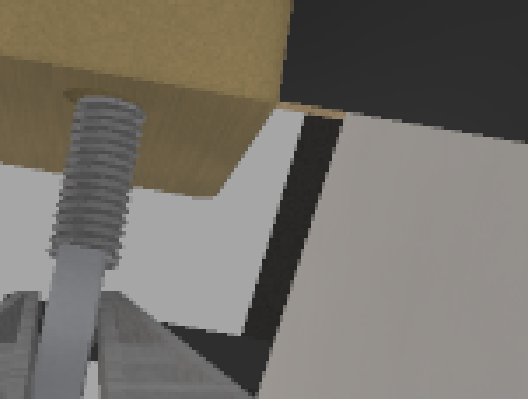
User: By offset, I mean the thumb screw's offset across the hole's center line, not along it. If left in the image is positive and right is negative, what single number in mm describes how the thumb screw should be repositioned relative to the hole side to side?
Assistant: +1.4 mm
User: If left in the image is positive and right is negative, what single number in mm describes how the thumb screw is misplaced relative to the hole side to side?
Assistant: -1.4 mm
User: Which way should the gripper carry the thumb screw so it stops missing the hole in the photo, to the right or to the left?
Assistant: It should carry it to the left.
